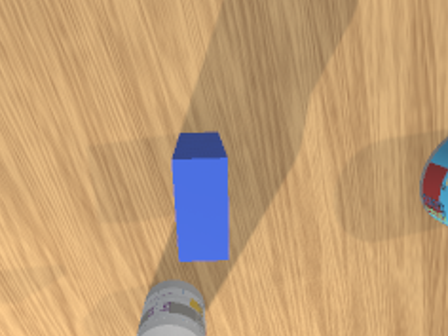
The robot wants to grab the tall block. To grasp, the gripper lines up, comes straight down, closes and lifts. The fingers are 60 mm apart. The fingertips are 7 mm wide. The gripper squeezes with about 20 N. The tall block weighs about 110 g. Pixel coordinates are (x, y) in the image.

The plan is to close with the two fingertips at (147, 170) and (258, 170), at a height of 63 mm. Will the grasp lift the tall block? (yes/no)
yes
